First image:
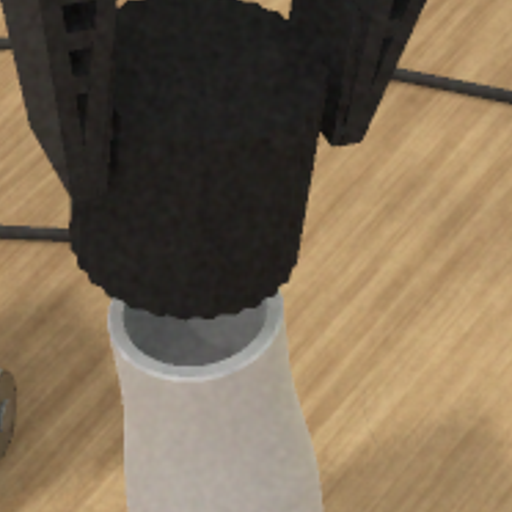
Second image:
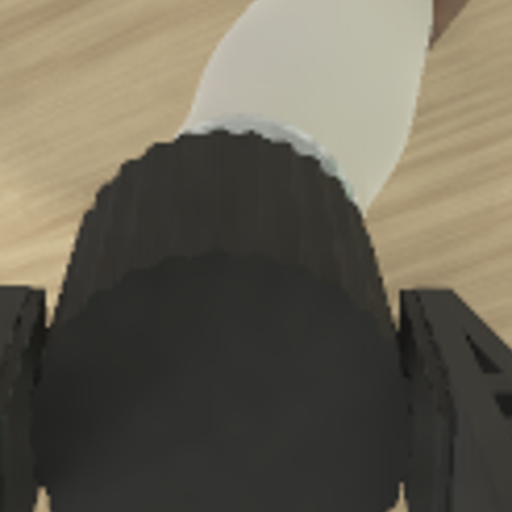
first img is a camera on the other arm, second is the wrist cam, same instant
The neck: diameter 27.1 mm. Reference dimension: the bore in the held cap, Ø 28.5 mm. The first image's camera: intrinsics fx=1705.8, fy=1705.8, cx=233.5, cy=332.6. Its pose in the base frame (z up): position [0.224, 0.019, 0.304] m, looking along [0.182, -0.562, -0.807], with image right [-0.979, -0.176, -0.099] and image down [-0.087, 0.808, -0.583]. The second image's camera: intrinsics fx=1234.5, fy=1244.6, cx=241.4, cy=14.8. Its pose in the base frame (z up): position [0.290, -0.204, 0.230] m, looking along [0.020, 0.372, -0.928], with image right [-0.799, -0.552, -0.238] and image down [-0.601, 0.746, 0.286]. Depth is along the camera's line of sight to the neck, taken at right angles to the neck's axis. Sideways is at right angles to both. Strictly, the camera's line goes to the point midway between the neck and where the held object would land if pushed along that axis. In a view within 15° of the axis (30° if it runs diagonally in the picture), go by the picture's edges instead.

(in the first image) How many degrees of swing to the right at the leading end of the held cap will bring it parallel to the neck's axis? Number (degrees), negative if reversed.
11
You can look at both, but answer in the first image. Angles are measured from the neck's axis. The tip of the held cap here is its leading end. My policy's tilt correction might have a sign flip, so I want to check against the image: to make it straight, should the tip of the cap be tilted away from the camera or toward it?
The tip should be tilted away from the camera.
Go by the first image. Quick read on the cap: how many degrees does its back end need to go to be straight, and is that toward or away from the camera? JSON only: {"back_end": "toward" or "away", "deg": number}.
{"back_end": "toward", "deg": 4}
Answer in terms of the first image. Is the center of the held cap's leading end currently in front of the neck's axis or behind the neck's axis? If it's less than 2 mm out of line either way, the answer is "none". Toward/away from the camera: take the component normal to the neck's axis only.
none
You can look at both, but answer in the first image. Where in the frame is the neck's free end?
(195, 310)
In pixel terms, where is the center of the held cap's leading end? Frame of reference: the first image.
(184, 239)
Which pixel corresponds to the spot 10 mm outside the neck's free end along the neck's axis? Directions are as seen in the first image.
(188, 265)
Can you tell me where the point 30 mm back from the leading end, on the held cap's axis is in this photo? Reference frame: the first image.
(202, 71)
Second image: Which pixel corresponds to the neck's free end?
(248, 221)
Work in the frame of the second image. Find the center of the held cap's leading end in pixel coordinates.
(223, 273)
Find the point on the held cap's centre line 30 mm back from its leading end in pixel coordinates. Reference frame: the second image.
(222, 422)
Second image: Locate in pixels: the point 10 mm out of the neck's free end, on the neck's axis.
(231, 255)
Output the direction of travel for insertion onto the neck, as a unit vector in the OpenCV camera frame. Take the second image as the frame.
[0.20, -0.23, 0.95]
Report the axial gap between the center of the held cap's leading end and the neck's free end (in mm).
15.3 mm
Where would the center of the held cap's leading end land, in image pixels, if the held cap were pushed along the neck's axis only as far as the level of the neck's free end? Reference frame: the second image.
(249, 220)
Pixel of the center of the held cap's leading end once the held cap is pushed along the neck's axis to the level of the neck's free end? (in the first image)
(195, 308)
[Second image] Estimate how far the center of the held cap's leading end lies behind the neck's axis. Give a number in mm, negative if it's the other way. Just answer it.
-0.3
